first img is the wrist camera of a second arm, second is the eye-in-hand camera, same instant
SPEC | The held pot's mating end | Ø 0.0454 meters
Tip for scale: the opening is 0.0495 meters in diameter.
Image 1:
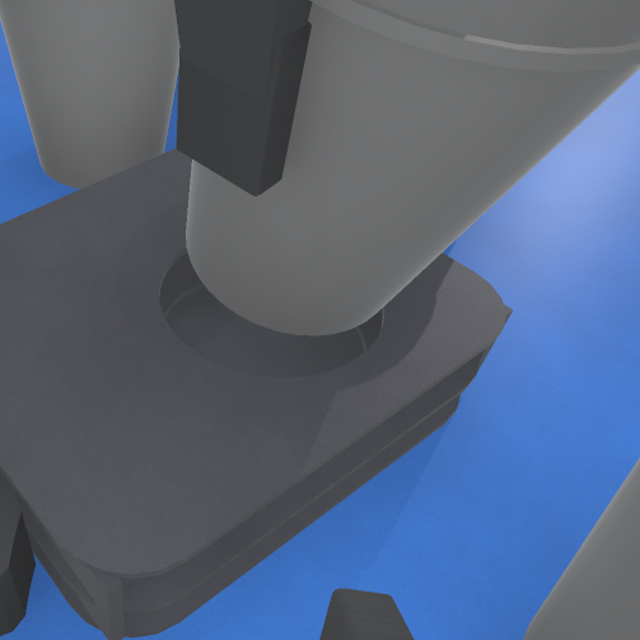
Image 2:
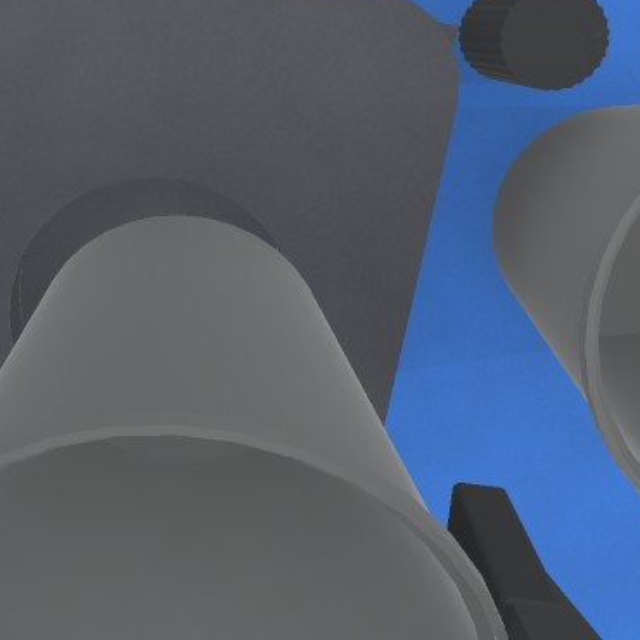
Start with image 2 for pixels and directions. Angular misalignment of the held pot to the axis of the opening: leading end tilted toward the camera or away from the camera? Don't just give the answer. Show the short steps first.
If it were straight, the held pot would be seen about 19° from end-on
It's seen about 31° from end-on
Its back end leans 31 - 19 = 12° away from the camera, so its leading end points toward the camera
Final answer: toward
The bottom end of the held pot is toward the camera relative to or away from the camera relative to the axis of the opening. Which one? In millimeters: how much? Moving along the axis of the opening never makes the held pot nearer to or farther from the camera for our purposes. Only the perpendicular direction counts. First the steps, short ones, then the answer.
Image 2: leading end at (178,345), opening at (152,320)
Image 1: leading end at (289,247), opening at (269,294)
Let g be the gap along the axis, d the offset away from image 2's camera, and s the offset to the right in image 2
s ≈ 4.0 mm
In image 2 it looks 3.8 mm out along the axis: 0.3 g + 0.95 d - 0.04 s = 3.8
In image 1 it looks 10.4 mm out along the axis: 0.75 g - 0.28 d + 0.6 s = 10.4
Solving: g = 10.9 mm, d = 0.7 mm
Final answer: away, 0.7 mm
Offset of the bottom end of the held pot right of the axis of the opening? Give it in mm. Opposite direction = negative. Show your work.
Leading end at (178,345), opening at (152,320)
Gap along the axis ≈ 10.9 mm
Pushed straight in, it lands at (176,324)
Its miss has a component of 23.6 px right
Scale that way ≈ 5.89 px/mm
Offset = 23.6 / 5.89 = 4.0 mm
Final answer: 4.0
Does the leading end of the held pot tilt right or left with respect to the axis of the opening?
right
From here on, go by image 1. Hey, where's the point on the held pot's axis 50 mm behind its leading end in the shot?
(398,24)
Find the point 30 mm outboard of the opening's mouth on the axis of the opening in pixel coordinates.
(292,176)
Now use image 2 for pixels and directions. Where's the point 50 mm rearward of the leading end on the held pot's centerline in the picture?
(173,576)
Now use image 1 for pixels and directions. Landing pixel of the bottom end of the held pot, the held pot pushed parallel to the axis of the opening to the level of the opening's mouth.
(281,286)
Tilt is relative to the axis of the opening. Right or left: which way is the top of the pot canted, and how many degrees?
Right, 10 degrees
